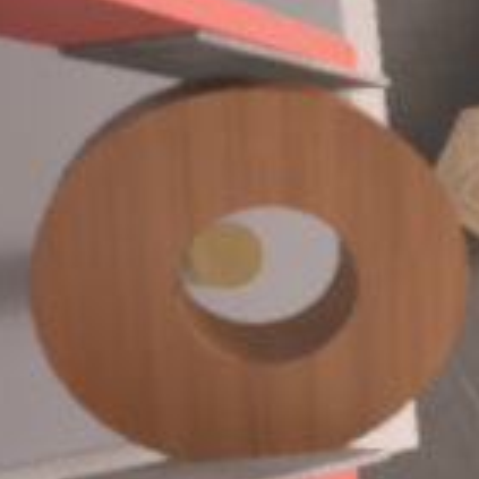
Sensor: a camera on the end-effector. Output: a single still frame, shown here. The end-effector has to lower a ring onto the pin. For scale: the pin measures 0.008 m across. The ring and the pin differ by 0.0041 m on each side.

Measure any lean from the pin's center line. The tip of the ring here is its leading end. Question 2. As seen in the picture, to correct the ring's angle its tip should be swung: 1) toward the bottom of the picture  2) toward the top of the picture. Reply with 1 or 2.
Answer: 1
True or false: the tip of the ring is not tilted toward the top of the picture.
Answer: False
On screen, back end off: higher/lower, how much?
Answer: Lower, 15°
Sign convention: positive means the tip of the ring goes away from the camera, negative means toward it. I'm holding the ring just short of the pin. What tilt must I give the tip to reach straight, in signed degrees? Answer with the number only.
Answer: -15
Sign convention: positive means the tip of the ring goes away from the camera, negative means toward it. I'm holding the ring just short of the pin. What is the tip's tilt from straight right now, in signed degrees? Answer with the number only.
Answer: 15
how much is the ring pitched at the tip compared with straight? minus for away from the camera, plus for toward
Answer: -15°
